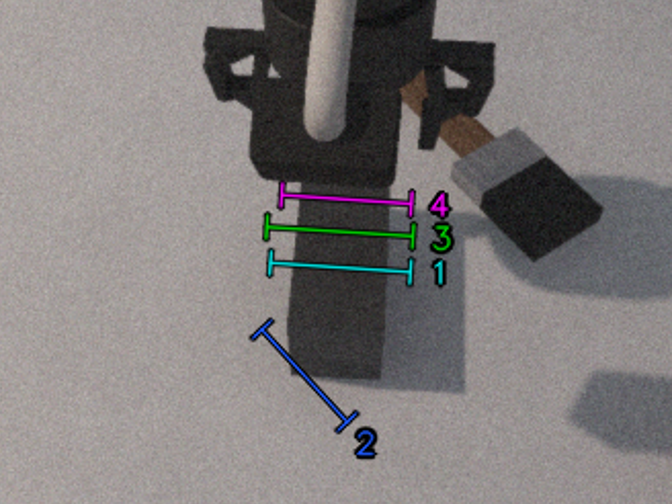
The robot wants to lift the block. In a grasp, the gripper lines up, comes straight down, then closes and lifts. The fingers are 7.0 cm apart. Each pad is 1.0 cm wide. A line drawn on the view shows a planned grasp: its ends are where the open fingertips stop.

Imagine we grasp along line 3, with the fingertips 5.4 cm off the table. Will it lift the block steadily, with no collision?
No.
